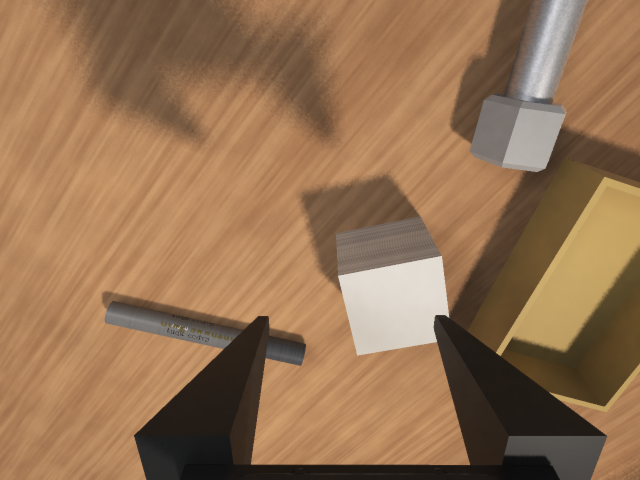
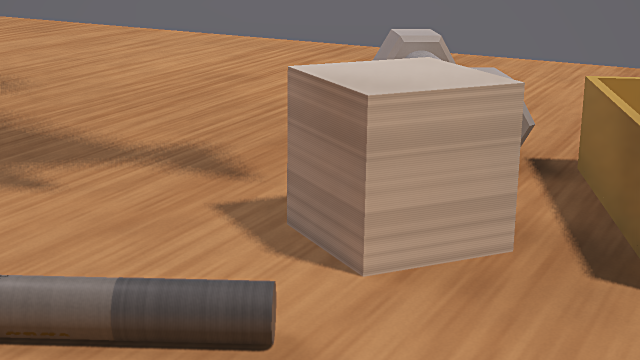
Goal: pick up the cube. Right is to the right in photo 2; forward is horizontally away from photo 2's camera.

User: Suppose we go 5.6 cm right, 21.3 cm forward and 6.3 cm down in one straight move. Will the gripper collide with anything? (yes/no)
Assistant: no
